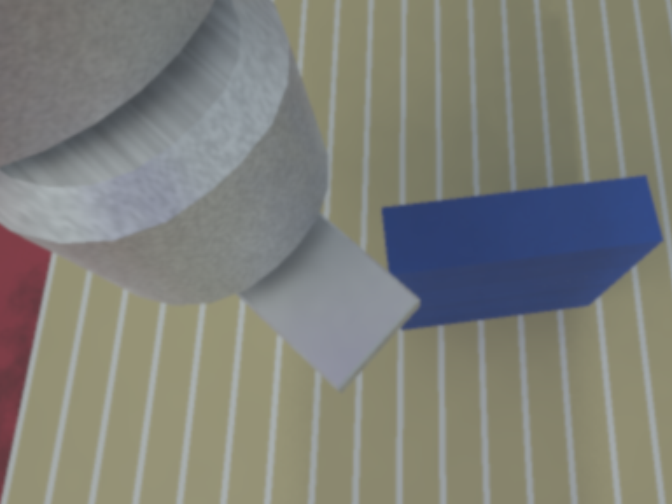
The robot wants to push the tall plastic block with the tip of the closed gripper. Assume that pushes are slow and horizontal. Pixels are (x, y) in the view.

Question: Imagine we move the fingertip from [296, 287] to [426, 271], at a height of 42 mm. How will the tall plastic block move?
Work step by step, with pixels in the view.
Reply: In the view, it goes mostly right.
The center of mass is at [503, 265]. Projected to the push's height, it's at [505, 260].
The push's line passes through the center of mass.
Pushing right, through the center of mass, slides it with almost no turn.
Answer: It slides along with almost no turn.
